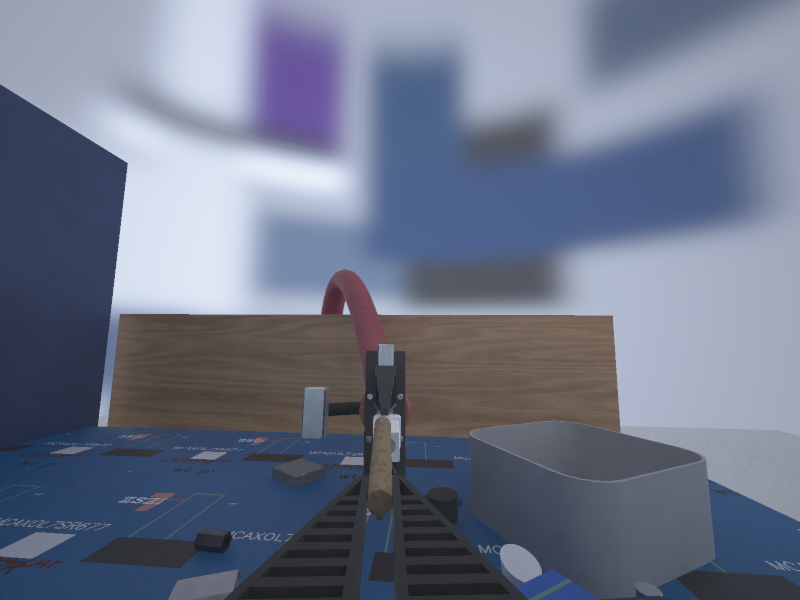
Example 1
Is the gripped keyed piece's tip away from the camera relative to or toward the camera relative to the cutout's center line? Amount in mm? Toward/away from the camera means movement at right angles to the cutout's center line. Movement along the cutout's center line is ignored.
Toward, 13.0 mm
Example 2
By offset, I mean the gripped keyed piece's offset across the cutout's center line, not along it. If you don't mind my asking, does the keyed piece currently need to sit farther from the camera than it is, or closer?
farther
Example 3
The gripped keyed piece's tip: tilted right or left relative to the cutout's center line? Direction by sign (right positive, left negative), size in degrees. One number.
0
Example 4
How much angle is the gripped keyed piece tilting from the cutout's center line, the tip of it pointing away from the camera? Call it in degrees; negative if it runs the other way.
0
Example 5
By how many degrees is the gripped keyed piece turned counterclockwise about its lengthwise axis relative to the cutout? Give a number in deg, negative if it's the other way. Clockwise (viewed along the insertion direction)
0
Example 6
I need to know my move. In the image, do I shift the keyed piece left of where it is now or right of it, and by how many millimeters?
Right of it, 2.6 mm
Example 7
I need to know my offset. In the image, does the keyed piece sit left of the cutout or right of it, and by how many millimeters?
Left of it, 2.6 mm
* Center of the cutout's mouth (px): [387, 447]
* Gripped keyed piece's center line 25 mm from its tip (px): [381, 444]
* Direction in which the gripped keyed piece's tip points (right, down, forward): [-0.03, -0.02, 1.00]
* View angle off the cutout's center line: 25°
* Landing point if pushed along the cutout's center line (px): [382, 424]
